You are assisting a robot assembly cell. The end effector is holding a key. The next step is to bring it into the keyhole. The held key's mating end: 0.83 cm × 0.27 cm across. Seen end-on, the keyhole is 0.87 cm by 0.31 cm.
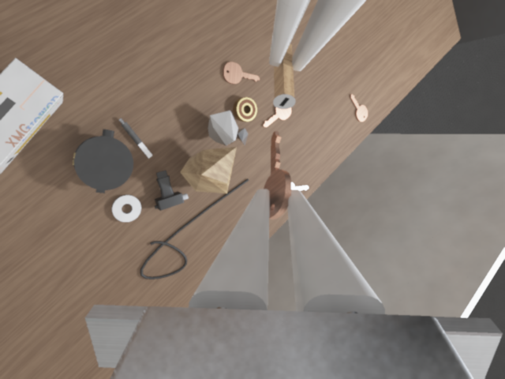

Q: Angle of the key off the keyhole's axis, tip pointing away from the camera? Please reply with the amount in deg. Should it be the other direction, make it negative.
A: 0.2

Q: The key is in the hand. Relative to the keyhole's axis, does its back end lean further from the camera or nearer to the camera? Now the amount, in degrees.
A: 0.2 deg nearer

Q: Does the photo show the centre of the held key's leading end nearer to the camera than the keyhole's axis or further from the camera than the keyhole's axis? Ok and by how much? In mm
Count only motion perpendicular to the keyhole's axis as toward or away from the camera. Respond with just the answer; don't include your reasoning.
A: 3 mm further

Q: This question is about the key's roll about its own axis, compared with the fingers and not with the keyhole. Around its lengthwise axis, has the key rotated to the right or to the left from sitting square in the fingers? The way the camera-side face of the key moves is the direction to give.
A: Right

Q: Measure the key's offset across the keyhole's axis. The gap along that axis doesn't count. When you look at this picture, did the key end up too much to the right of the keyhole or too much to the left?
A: left

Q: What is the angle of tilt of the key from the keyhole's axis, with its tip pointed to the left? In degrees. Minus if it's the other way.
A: -1.1

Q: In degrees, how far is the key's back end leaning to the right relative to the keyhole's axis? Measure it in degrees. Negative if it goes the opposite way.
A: -1.1

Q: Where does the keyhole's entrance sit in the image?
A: [284, 102]

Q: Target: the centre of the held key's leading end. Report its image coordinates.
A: [276, 132]

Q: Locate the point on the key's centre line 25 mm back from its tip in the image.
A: [275, 167]

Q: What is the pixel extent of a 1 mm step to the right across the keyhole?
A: 1.6

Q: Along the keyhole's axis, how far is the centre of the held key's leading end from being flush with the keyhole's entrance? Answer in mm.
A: 21 mm

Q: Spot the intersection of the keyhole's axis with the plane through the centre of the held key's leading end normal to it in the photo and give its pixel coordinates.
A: [285, 128]

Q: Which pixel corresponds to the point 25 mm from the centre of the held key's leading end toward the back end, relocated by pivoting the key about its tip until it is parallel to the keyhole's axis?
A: [276, 167]

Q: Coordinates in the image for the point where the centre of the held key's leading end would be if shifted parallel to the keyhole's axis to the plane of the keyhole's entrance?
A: [275, 105]

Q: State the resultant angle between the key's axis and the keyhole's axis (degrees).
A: 1.1
